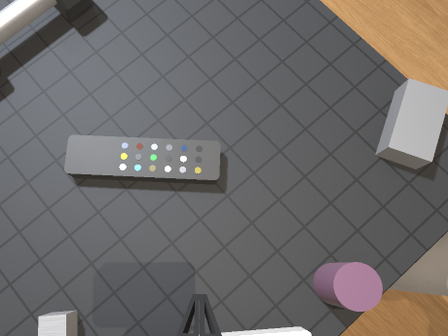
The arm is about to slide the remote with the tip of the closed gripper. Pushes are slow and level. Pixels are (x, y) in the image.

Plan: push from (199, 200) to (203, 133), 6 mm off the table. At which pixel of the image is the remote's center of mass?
(143, 159)

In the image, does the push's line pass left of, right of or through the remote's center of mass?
Right of it

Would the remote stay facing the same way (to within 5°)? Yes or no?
No
